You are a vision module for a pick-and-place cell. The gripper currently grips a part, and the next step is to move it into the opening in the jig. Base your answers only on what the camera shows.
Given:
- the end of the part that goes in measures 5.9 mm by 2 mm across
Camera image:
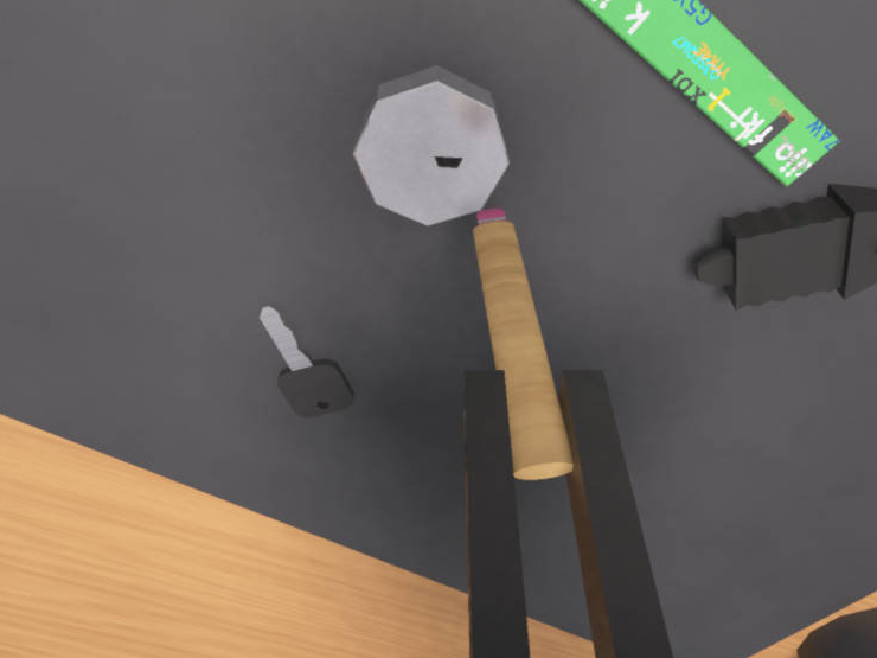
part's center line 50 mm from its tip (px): [522, 365]
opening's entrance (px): [448, 162]
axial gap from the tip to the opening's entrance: 22.0 mm
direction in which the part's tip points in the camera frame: [-0.07, -0.62, 0.78]
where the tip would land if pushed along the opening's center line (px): [483, 166]
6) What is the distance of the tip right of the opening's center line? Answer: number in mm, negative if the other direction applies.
8.4
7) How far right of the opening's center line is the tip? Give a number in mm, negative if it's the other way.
8.4
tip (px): [489, 211]
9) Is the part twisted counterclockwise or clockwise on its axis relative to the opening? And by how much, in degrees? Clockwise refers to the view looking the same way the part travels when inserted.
counterclockwise, 12°
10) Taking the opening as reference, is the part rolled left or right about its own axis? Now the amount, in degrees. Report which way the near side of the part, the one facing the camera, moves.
left, 12°
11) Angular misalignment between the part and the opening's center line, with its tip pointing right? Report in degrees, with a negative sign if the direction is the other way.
-2
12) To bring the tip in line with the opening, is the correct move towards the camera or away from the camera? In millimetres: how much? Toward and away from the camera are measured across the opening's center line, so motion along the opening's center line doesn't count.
towards, 1.8 mm
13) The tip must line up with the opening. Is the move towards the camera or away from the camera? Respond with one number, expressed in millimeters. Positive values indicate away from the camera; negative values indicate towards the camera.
-1.8
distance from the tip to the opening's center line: 8.6 mm
